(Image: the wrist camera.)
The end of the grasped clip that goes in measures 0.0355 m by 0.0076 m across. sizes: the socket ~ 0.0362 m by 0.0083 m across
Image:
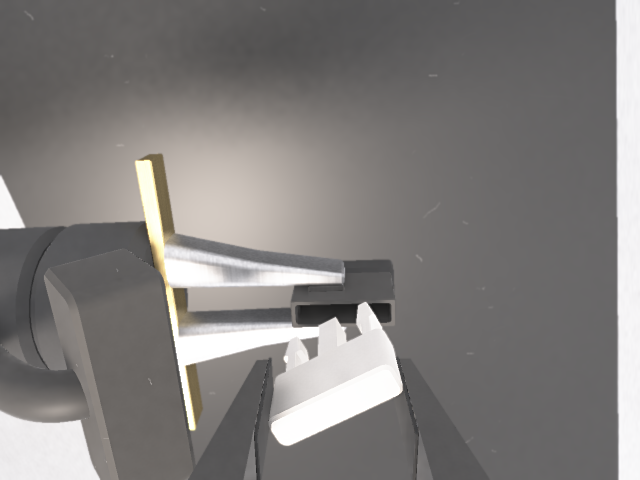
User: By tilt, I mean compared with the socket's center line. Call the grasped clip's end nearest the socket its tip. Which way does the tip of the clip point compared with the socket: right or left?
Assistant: Left

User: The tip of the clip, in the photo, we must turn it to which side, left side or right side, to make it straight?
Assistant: right

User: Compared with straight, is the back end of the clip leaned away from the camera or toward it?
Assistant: Toward the camera

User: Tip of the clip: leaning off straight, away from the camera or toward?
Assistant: Away

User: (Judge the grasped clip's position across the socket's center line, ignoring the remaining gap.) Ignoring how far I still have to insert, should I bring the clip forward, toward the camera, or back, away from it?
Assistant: I should bring it forward.

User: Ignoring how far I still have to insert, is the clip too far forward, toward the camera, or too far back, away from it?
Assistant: It's too far back.

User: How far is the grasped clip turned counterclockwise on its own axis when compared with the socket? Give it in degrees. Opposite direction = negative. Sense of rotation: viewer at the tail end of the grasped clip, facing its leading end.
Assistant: 25.9

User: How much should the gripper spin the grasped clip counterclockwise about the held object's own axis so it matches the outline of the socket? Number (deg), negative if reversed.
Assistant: -25.9

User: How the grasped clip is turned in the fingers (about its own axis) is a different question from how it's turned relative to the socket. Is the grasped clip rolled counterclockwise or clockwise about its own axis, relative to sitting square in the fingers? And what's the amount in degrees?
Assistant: 28.2° counterclockwise

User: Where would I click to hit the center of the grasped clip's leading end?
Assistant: (332, 329)

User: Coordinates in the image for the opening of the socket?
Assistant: (343, 313)

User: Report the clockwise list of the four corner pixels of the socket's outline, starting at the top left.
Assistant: (294, 305), (391, 302), (391, 322), (296, 324)

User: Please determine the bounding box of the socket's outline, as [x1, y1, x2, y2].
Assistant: [294, 302, 391, 324]

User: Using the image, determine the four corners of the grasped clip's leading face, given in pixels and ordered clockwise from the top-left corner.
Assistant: (289, 339), (366, 301), (375, 318), (299, 355)

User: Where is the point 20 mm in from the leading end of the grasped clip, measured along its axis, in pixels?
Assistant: (333, 357)

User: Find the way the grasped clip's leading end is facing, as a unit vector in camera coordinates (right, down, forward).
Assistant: [0.01, -0.30, 0.95]

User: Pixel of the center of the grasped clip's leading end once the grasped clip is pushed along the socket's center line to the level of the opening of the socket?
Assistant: (332, 320)
